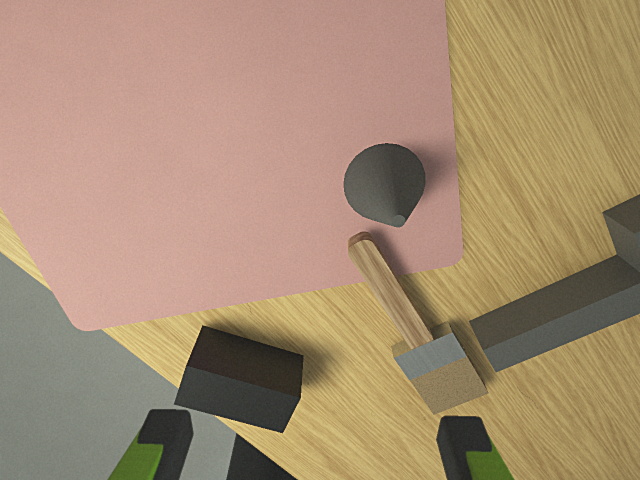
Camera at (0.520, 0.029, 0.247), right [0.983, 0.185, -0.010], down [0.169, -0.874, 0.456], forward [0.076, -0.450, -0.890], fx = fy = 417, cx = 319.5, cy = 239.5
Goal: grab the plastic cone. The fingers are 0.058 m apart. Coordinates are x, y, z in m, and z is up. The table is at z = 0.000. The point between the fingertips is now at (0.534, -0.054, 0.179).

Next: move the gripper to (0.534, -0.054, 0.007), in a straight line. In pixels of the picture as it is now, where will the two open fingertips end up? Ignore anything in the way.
(272, 181) and (369, 184)

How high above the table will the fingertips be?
0.007 m

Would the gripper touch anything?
Yes

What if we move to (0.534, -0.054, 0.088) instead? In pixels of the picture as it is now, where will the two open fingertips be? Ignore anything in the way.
(252, 244) and (386, 247)

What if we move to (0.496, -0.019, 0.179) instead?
(4, 270) and (307, 277)

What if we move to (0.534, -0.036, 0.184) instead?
(190, 382) and (470, 388)

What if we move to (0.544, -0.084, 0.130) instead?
(252, 368) and (407, 371)

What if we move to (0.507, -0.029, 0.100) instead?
(184, 188) and (340, 192)

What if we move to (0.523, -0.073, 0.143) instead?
(188, 365) and (364, 369)

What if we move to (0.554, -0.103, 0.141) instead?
(268, 433) and (423, 436)
